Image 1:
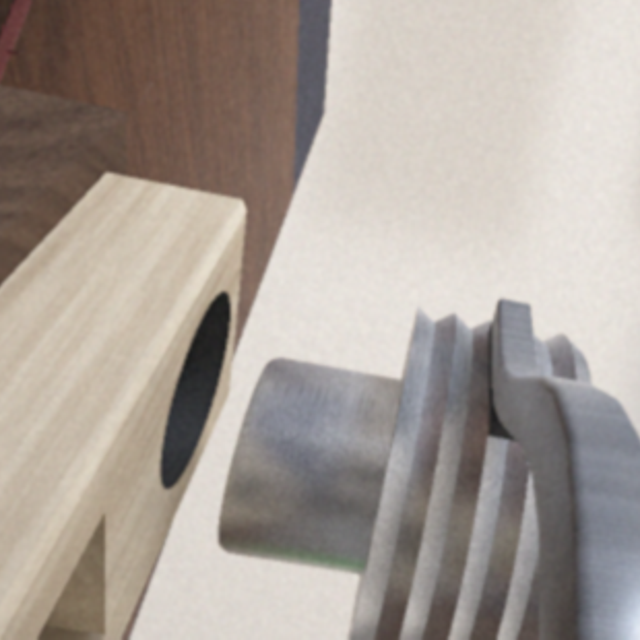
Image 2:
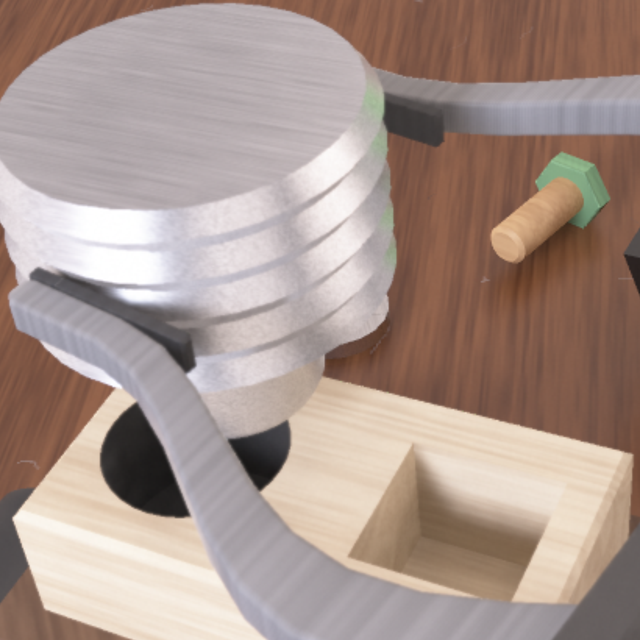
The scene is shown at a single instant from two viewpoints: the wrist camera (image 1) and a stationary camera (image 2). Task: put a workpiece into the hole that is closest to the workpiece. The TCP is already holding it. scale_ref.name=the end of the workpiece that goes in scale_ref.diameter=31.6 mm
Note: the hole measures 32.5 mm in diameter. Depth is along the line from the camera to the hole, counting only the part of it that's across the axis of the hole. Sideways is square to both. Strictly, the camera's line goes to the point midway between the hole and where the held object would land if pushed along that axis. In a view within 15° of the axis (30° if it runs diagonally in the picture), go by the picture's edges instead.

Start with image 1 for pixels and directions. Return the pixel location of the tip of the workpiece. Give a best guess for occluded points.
(248, 449)
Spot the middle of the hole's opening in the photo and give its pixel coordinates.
(199, 386)
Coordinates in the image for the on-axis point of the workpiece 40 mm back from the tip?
(477, 489)
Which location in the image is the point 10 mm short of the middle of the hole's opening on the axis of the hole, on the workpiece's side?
(258, 397)
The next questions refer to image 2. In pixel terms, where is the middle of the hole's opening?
(195, 445)
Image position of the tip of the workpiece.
(230, 375)
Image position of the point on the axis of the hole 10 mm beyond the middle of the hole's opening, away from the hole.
(185, 402)
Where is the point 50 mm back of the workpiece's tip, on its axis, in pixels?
(181, 118)
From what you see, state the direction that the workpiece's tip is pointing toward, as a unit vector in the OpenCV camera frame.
[0.12, 0.73, 0.67]
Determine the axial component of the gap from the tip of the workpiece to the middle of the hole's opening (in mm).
10.1 mm
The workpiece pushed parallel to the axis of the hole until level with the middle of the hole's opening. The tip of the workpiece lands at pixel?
(238, 418)
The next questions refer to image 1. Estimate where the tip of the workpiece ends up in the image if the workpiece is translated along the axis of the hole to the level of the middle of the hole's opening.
(188, 439)
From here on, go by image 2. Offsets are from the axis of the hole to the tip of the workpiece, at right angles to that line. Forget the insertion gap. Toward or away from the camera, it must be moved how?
Toward the camera
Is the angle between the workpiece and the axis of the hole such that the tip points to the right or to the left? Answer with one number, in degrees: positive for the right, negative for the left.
0
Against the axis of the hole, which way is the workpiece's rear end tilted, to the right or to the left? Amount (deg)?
0 deg
